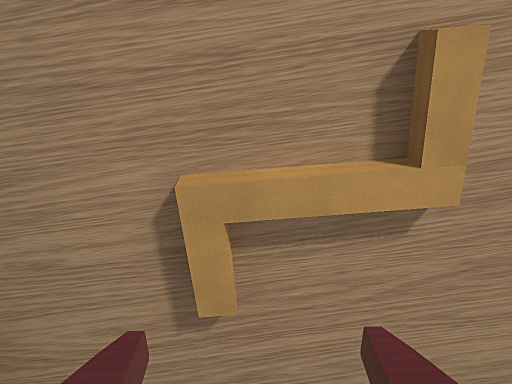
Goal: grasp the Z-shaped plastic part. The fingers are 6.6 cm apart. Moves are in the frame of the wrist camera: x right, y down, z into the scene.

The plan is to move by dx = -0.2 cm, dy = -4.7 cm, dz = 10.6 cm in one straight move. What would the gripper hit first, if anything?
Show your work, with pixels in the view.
Path of the gripper's tip: [254, 341] to [252, 190]
Height above the table: 12.6 cm to 1.0 cm
After 10.7 cm, a finger hits the Z-shaped plastic part at [309, 188].
Answer: The Z-shaped plastic part

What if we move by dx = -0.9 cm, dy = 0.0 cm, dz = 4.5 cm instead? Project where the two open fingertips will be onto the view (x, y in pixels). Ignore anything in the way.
[157, 298] and [308, 295]

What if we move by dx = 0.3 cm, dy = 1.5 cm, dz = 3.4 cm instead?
[182, 343] and [345, 339]

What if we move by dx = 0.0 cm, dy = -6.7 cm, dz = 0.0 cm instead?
[147, 124] and [361, 121]

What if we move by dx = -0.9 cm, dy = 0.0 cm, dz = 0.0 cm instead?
[116, 343] and [331, 339]
